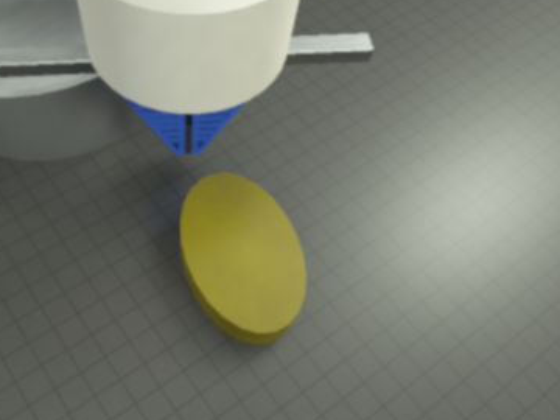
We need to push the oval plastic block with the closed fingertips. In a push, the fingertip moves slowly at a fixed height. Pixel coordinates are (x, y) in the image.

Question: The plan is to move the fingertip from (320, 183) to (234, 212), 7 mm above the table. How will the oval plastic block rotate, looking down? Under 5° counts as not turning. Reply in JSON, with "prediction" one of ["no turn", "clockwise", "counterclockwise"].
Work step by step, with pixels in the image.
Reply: In the image, it goes mostly left.
The center of mass is at (240, 254).
The push's line passes above the center of mass.
Pushing left, above the center of mass, turns it counterclockwise.
Answer: {"prediction": "counterclockwise"}
